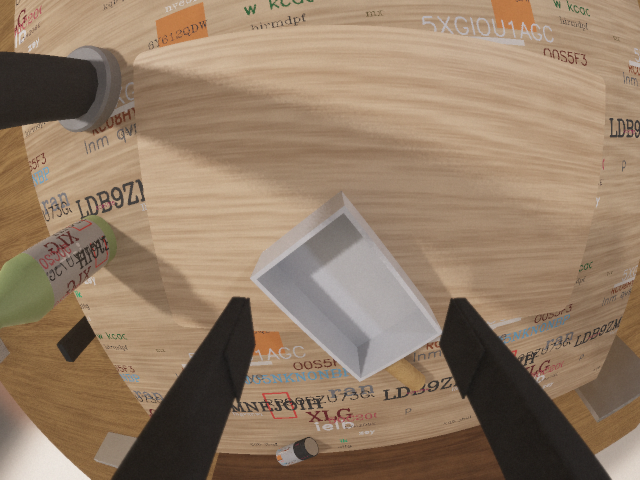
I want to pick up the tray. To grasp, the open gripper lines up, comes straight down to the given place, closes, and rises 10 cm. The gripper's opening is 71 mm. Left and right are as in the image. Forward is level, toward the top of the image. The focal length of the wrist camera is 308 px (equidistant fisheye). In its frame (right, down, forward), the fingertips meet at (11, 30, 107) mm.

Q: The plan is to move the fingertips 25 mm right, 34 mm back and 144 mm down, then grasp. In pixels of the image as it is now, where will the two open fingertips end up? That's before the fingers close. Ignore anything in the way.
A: (323, 251) and (408, 252)

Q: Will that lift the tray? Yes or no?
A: Yes
